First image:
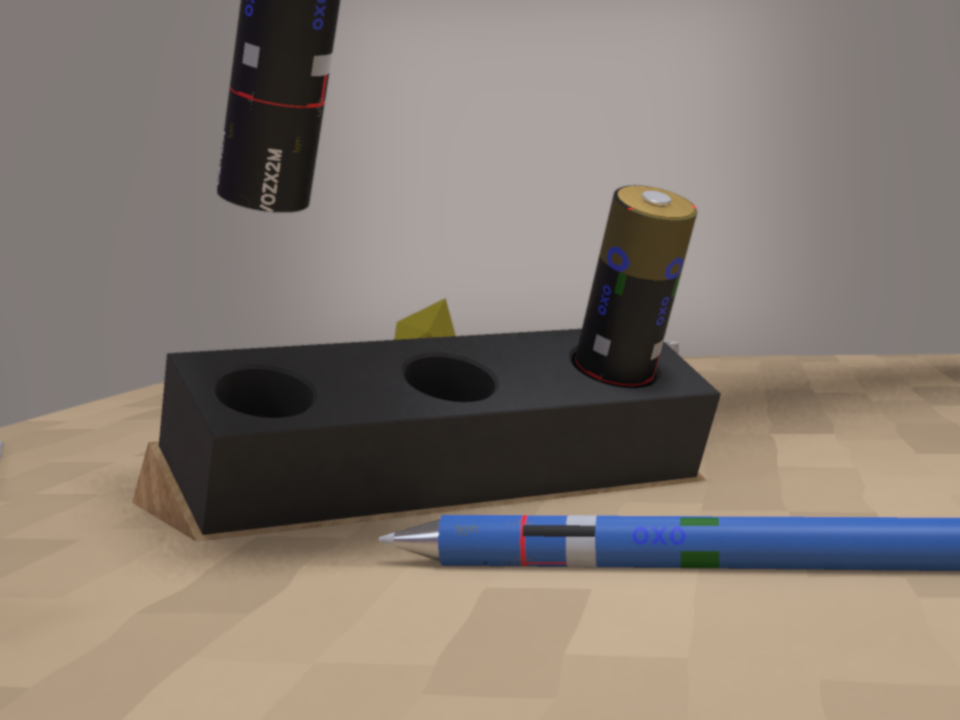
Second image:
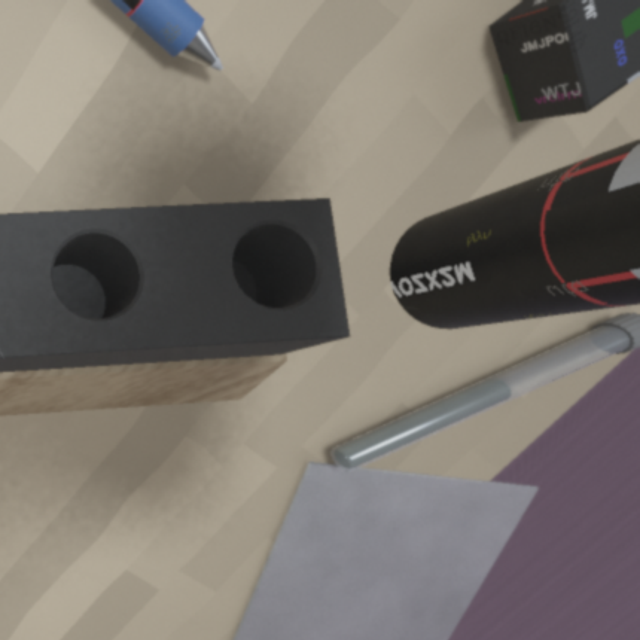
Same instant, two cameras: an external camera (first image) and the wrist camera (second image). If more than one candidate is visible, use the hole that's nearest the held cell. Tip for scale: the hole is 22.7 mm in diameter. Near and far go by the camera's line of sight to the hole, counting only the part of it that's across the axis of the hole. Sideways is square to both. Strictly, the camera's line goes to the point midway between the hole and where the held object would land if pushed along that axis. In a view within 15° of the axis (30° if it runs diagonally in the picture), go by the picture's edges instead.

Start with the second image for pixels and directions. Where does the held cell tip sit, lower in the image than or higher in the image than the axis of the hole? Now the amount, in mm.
Lower, 15.2 mm
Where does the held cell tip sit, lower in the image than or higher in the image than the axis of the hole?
Lower
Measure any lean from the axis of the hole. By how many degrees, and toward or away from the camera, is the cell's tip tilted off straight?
5 degrees, away from the camera.
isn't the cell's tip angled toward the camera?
no
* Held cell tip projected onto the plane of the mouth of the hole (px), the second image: (284, 325)
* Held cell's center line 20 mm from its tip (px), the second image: (583, 237)
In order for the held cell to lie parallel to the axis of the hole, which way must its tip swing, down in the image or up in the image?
Down
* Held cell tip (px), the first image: (262, 198)
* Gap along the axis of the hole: 40.6 mm
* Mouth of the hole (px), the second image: (276, 264)
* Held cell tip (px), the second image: (446, 271)
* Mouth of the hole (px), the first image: (264, 390)
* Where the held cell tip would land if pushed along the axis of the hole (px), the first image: (244, 356)
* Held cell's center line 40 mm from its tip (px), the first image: (287, 21)
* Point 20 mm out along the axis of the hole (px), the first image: (274, 313)
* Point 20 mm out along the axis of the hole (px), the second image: (340, 232)
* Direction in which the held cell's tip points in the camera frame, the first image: [-0.19, 0.92, 0.35]
